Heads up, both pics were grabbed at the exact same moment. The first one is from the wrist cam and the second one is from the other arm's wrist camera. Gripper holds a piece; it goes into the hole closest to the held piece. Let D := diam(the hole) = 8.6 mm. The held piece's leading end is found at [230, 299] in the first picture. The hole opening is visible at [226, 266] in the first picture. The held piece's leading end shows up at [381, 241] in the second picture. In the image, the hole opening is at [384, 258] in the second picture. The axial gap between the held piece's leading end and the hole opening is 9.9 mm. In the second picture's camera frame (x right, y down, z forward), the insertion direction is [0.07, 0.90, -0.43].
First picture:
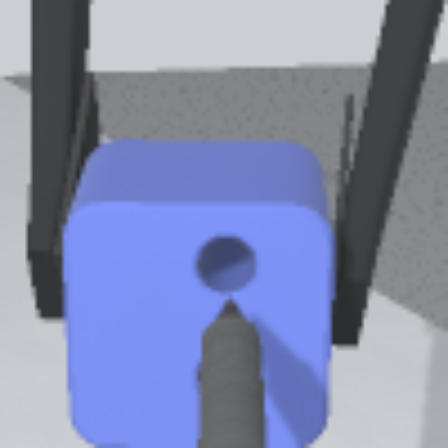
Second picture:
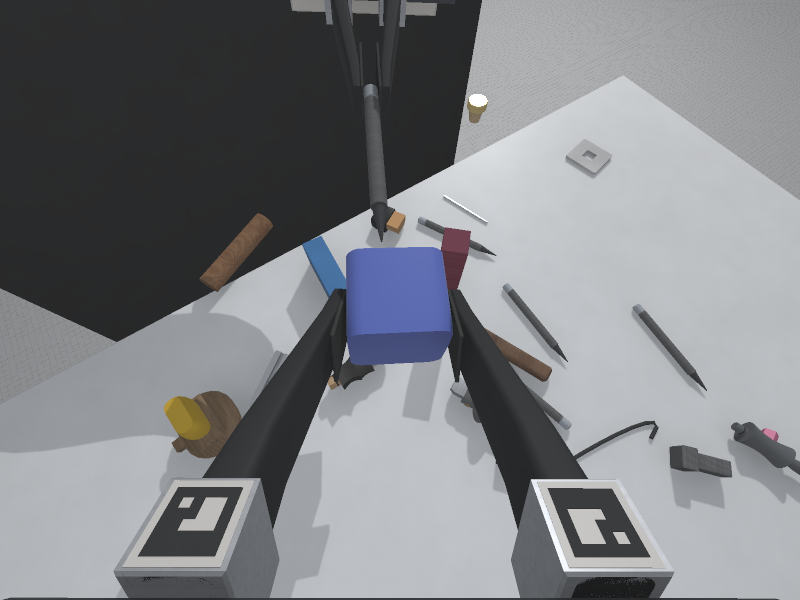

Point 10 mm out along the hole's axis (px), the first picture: [225, 289]
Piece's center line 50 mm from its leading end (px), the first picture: [232, 436]
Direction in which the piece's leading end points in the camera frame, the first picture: [-0.03, -0.44, 0.90]
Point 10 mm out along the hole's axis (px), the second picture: [383, 239]
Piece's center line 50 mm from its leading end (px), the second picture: [375, 155]
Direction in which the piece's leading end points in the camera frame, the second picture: [0.08, 0.91, -0.41]
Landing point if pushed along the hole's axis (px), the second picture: [382, 260]
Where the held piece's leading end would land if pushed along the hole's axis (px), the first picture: [230, 276]

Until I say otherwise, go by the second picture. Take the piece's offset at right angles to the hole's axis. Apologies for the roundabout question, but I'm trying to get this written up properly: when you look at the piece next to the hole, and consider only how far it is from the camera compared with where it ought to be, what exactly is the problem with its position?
It's too far from the camera

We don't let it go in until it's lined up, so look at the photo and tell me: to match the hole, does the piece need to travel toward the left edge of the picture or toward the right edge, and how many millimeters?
Toward the right edge, 1 mm

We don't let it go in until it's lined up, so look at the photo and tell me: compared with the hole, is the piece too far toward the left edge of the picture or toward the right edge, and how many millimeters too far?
Toward the left edge, 1 mm

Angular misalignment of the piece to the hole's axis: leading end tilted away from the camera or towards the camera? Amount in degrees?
Away, 1°

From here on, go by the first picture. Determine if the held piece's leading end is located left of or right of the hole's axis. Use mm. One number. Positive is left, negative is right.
-1

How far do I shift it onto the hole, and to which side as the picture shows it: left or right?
1 mm to the left
